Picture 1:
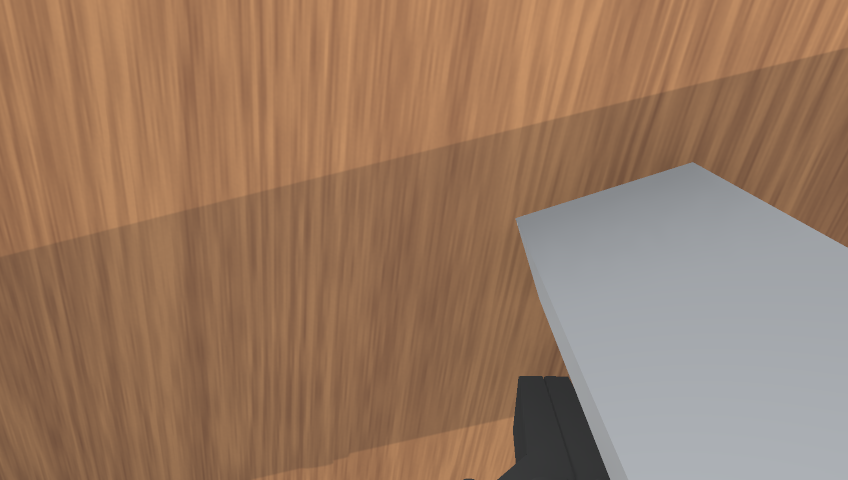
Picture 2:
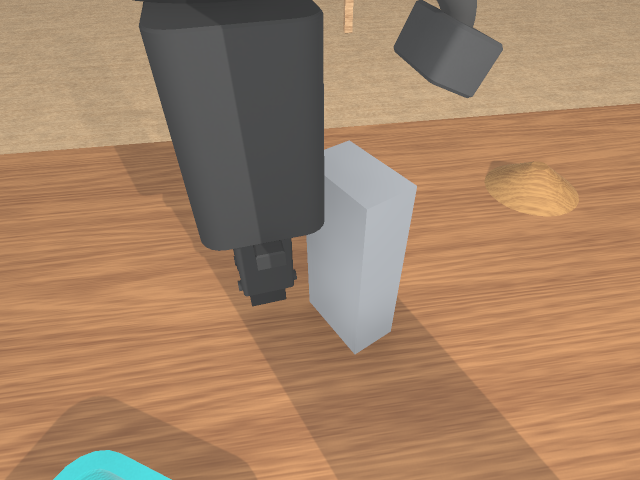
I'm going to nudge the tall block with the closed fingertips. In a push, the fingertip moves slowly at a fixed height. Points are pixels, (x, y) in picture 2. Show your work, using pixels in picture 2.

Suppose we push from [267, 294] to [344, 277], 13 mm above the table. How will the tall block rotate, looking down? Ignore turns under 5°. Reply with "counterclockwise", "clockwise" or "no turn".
Center of mass: [352, 255]
Looking along the push, its line passes 15 mm left of the center of mass.
Pushing on the left turns it clockwise.
Answer: clockwise
